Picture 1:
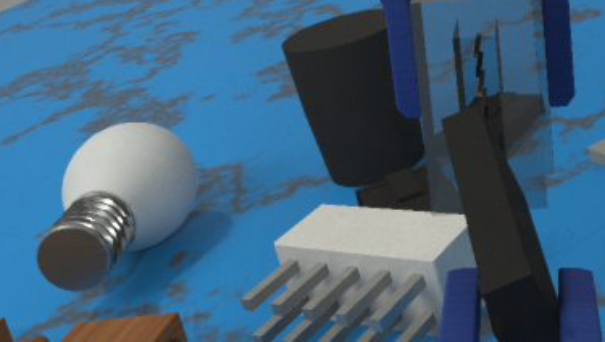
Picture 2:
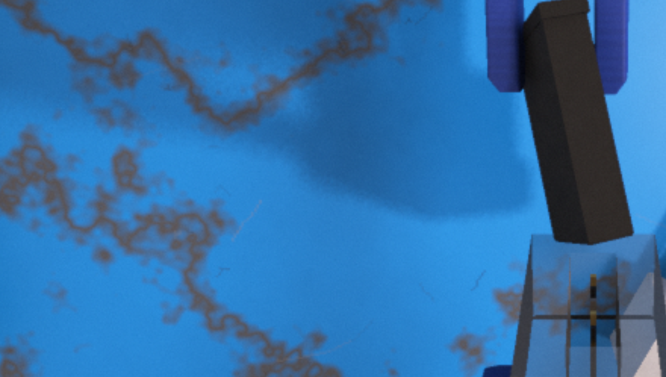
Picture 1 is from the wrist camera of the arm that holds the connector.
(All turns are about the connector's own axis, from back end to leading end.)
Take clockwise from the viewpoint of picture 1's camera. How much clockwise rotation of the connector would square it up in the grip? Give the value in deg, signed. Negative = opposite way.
18

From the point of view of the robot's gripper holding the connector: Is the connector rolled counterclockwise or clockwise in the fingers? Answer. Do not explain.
Counterclockwise
